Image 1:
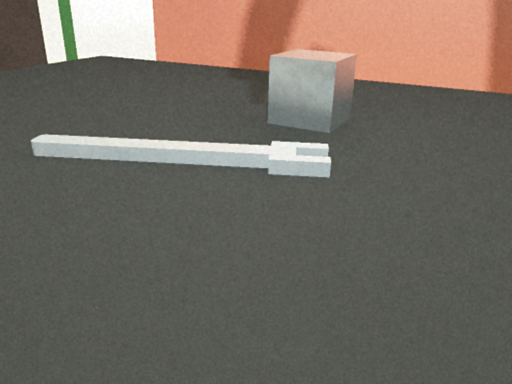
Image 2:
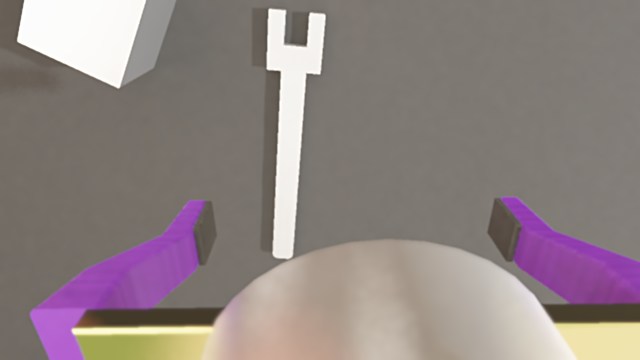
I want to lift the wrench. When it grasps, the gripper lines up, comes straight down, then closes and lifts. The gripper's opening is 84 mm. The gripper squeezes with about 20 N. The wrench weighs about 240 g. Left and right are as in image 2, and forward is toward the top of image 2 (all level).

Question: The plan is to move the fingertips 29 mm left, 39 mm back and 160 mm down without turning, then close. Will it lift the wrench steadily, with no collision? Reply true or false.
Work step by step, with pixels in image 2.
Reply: Open fingertips: (231, 142) and (351, 141)
Their height above the table: 13 mm
Way in: clear.
Between the pads: nothing. They close 4 mm short of it.
Answer: false

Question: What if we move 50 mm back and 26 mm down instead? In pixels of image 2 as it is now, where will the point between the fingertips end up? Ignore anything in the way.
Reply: (343, 285)

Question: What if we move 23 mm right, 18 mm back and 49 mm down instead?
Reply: (394, 191)

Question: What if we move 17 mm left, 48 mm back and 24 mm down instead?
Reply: (302, 284)

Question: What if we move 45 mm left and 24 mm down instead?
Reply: (222, 180)

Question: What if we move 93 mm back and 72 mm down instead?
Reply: (336, 287)

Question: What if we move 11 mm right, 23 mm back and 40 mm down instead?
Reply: (368, 212)

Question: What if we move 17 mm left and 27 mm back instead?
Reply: (299, 286)
